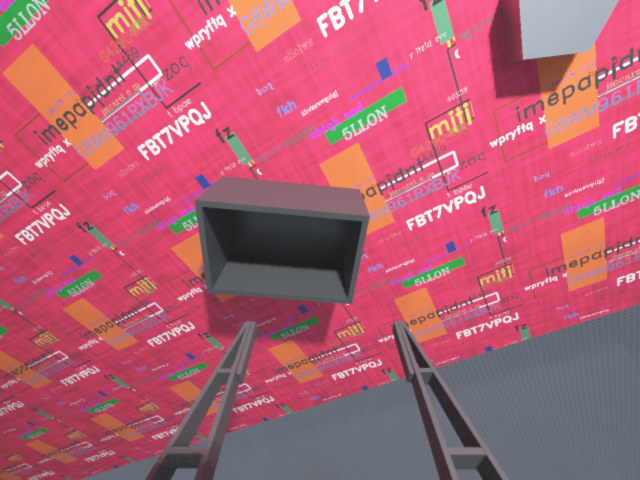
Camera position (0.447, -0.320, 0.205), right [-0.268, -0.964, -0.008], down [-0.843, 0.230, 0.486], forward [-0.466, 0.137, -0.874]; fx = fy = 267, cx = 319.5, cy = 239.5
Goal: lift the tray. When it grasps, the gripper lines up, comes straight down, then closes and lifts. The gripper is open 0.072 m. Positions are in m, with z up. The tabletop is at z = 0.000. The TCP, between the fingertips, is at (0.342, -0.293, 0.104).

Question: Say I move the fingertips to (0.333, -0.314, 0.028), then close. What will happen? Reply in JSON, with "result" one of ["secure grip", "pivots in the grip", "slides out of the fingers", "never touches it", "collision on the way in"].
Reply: {"result": "secure grip"}

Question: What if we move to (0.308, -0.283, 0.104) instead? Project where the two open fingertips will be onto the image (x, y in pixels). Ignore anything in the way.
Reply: (262, 368) and (383, 368)

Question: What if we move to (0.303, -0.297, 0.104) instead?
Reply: (288, 370) and (409, 369)
